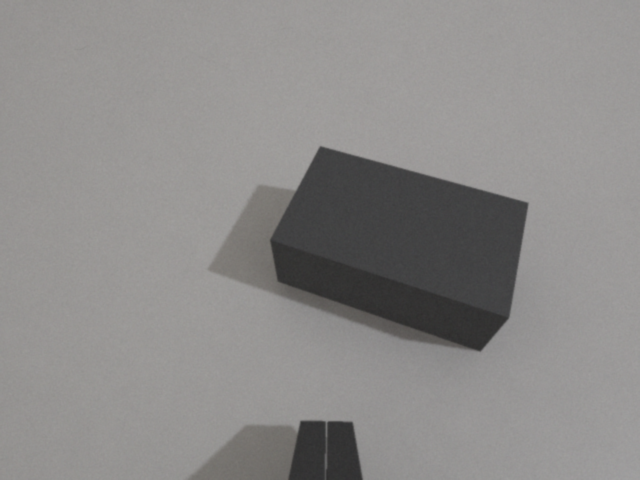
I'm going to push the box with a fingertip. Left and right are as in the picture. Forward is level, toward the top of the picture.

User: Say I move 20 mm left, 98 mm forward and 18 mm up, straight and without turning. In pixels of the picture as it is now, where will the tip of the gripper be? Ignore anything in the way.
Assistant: [266, 133]

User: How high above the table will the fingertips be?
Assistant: 32 mm

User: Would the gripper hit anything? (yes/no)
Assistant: yes

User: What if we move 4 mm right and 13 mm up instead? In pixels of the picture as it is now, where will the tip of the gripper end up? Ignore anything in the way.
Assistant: [342, 431]

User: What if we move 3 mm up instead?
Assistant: [326, 439]

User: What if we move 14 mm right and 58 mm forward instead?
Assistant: [367, 256]
